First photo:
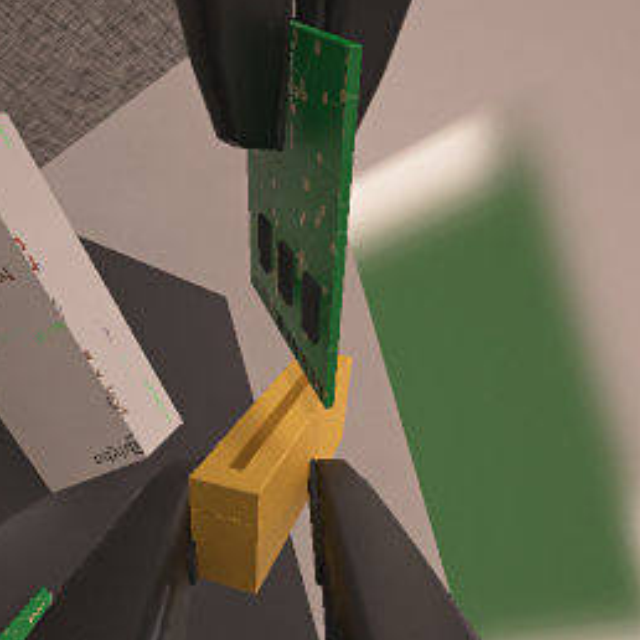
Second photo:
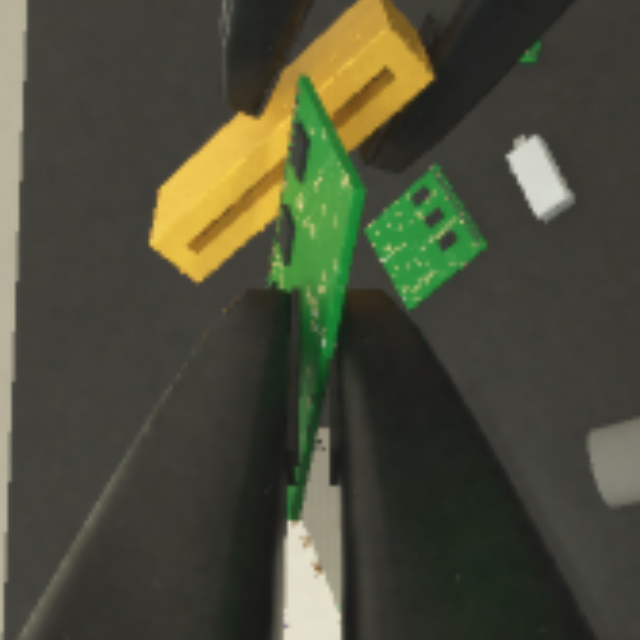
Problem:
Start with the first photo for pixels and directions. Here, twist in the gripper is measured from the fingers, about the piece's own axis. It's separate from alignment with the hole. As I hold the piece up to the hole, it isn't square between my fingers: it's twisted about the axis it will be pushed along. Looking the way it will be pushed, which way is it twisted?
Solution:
Clockwise
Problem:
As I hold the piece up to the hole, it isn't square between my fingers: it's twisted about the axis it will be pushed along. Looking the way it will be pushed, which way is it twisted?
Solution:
Clockwise
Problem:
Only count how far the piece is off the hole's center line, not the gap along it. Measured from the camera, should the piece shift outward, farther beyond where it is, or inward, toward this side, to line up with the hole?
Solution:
Inward
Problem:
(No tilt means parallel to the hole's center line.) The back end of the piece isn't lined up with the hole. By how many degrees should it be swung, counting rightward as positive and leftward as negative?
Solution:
+2°
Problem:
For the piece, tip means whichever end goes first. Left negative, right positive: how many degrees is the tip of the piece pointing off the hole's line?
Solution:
2°
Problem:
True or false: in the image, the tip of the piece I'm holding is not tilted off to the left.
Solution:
True
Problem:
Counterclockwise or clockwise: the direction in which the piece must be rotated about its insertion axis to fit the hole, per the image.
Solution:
clockwise
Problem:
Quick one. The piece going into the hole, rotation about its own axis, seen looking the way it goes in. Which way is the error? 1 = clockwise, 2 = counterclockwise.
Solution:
2
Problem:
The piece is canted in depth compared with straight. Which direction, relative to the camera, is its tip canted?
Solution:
Away from the camera
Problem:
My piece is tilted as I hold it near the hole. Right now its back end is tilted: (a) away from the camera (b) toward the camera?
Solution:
b
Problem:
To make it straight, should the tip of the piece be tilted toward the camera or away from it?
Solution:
The tip should be tilted 8° toward the camera.
